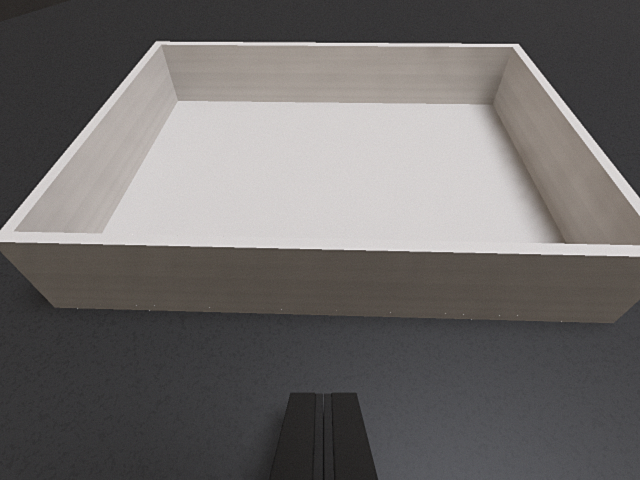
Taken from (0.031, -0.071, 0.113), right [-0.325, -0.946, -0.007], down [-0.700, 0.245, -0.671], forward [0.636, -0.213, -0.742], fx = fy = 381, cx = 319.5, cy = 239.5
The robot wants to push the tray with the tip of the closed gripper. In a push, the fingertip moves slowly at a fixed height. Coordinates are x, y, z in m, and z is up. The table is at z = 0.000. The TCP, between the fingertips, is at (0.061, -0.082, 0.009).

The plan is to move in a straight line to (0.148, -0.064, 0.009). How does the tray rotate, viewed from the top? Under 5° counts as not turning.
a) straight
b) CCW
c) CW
c

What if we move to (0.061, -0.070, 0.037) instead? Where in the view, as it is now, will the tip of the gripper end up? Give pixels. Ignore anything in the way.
(267, 393)
